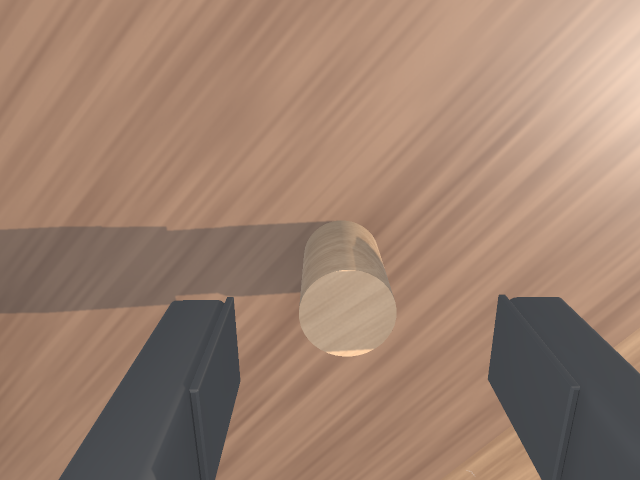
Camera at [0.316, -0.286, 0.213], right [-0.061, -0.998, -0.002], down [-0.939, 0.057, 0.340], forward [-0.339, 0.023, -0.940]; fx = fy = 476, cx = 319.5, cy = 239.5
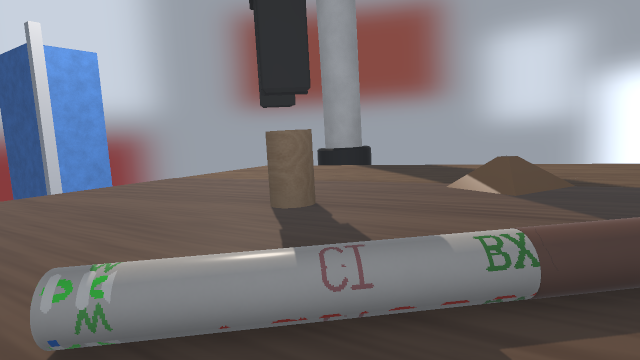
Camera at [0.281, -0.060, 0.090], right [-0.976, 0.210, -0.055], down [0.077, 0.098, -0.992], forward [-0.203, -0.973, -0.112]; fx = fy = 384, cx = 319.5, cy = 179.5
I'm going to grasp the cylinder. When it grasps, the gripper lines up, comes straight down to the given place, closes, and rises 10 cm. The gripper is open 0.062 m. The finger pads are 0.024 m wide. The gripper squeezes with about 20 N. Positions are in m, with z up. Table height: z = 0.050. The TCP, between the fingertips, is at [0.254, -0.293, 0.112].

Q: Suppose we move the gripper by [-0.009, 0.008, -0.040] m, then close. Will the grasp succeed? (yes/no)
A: yes

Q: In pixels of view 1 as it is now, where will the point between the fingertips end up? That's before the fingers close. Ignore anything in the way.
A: [331, 299]

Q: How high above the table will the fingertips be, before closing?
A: 0.022 m

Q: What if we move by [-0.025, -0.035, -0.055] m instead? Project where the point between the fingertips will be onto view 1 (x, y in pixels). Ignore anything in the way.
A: [447, 313]

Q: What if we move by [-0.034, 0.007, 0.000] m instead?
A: [343, 449]

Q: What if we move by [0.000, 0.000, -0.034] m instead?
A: [355, 279]

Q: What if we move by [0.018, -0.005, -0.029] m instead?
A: [371, 228]

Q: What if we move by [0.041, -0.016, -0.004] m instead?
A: [432, 166]

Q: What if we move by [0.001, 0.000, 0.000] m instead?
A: [364, 336]

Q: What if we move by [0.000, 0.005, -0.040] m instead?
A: [339, 273]
